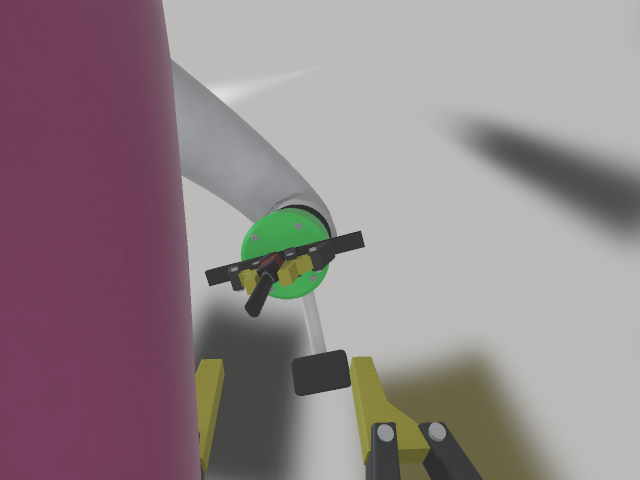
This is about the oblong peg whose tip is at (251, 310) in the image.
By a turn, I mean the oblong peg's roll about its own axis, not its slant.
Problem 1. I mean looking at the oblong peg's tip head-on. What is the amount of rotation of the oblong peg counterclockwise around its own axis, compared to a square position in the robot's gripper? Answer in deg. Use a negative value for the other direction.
16.9
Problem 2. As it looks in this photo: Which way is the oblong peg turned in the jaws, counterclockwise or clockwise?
counterclockwise
